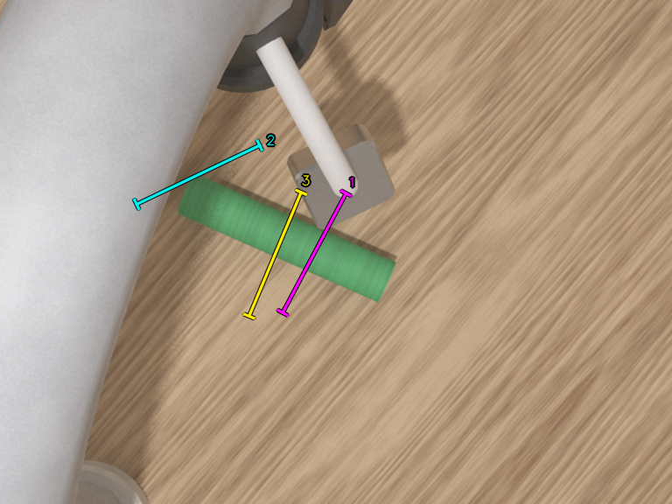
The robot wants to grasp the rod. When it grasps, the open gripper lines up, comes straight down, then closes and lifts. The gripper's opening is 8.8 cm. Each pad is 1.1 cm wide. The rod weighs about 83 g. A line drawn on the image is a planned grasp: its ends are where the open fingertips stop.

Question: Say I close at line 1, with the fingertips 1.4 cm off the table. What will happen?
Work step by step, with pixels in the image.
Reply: Open fingertips: (282, 312) and (346, 193)
Way in: clear.
The fingers overlap it by 1.5 cm from their tips.
Width at the pads: 2.8 cm
Once gripped, the pads press on it head-on.
Weight: about 83 g
Center of mass: (286, 238), 2.0 cm horizontally from the middle of where it's gripped
The pads can hold that.
Answer: It's held firmly, and lifts cleanly.
